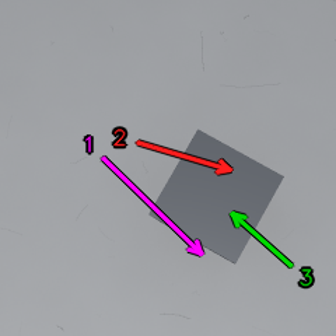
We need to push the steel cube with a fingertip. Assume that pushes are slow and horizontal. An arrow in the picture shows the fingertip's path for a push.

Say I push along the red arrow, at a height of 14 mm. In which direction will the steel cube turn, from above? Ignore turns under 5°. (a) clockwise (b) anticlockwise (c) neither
a
